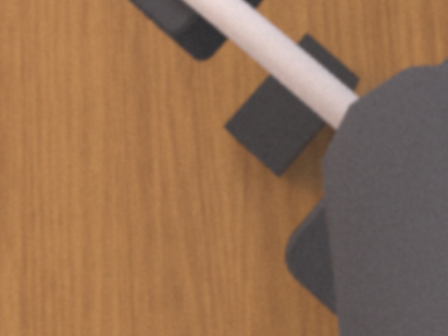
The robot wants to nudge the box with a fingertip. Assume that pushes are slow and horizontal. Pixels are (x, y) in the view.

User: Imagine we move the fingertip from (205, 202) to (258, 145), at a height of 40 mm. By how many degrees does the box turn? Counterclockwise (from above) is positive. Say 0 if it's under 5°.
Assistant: 0
